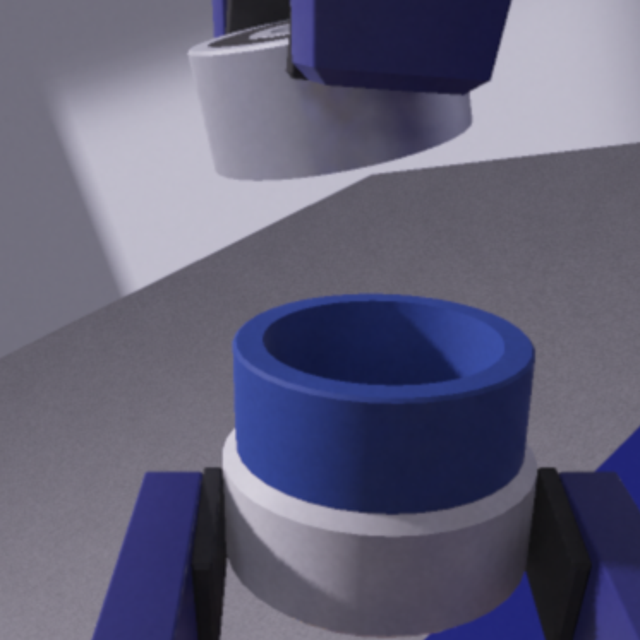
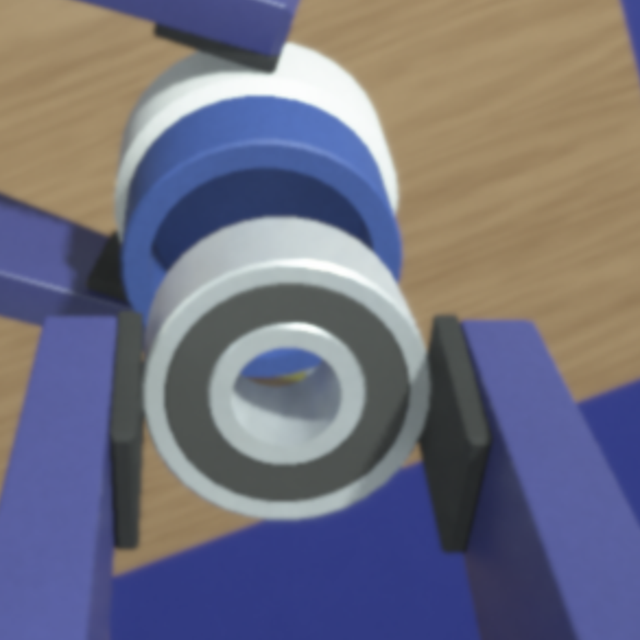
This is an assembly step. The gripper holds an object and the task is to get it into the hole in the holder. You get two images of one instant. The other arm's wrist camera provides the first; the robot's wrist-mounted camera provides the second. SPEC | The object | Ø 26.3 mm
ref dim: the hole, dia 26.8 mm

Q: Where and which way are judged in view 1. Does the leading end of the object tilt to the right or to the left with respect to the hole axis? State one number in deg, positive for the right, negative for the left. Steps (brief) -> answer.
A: Leading end at (341, 142)
10 mm back along its center line: (324, 39)
If it were straight, that would be at (343, 37)
The difference has a component of 19.1 px to the left
At about 10.33 px/mm, that's 19.1 / 10.33 = 1.8 mm
Its back end leans asin(1.8 / 10) = 10° that way, so its leading end points to the right
Answer: 10

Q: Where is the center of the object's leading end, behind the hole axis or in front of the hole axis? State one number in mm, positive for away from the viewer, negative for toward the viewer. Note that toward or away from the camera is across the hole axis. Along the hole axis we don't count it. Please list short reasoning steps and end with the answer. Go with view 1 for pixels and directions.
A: View 1: leading end at (341, 142), hole at (382, 337)
View 2: leading end at (276, 341), hole at (261, 267)
Let g be the gap along the axis, d the offset away from view 1's camera, and s the offset to the right in view 1
s ≈ -4.9 mm
In view 1 it looks 19.7 mm out along the axis: 0.94 g + 0.35 d + 0.01 s = 19.7
In view 2 it looks 0.8 mm across the axis (right is positive): 0.9 d - 0.44 s = 0.8
Solving: g = 21.6 mm, d = -1.5 mm
Answer: -1.5

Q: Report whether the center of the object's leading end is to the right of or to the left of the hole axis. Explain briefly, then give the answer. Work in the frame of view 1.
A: Leading end at (341, 142), hole at (382, 337)
Gap along the axis ≈ 21.6 mm
Pushed straight in, it lands at (337, 341)
Its miss has a component of 44.3 px to the left
Scale that way ≈ 9.03 px/mm
Offset = 44.3 / 9.03 = 4.9 mm
Answer: Left

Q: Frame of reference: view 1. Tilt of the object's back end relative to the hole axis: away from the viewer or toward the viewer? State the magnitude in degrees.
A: Toward, 3 degrees
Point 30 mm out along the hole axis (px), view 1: (393, 54)
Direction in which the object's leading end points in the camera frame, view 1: [0.19, 0.89, 0.42]
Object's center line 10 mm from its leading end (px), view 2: (285, 388)
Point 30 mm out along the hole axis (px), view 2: (278, 437)
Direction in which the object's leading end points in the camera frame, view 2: [0.01, -0.34, 0.94]
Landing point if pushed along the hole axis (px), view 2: (264, 230)

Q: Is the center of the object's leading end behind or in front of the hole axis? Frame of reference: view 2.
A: In front

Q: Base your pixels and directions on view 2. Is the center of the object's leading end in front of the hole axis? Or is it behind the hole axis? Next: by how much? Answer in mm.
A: In front, 5.1 mm
